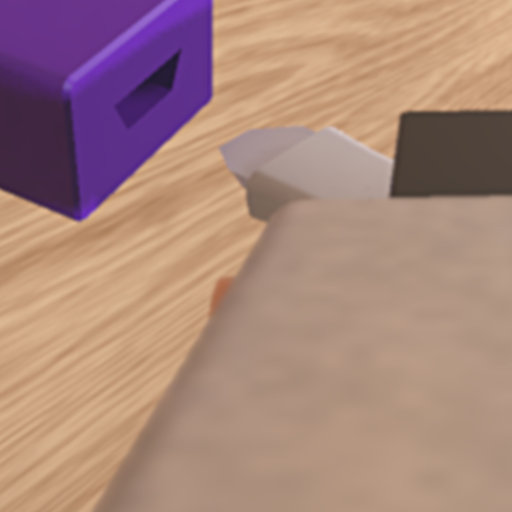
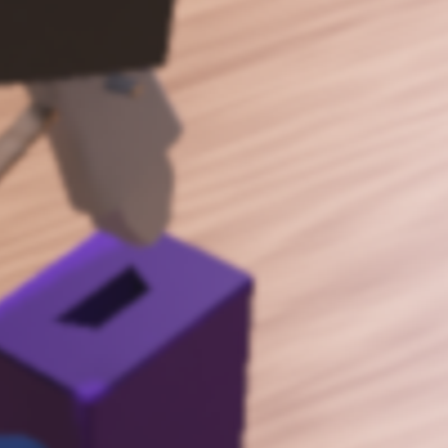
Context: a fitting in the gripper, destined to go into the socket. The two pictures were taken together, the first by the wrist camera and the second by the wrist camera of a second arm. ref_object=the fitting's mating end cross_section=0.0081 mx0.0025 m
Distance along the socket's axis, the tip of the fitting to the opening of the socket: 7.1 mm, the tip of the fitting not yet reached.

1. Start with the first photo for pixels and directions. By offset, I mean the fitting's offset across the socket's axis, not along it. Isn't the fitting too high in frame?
No
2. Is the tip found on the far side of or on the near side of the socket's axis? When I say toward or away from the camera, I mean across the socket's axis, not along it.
Far side
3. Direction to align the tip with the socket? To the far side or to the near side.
Near side
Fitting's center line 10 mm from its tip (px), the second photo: (114, 136)
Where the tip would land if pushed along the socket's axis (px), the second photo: (154, 308)
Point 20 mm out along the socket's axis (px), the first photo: (367, 175)
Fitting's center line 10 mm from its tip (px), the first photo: (319, 184)
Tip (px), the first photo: (234, 143)
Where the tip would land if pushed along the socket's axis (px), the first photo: (161, 115)
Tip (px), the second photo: (156, 234)
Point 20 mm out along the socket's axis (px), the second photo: (109, 80)
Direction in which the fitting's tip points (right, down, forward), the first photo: [-0.77, -0.34, 0.54]
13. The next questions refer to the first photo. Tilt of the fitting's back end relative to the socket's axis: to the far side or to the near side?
Near side
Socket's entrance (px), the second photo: (108, 300)
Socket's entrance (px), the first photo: (149, 93)
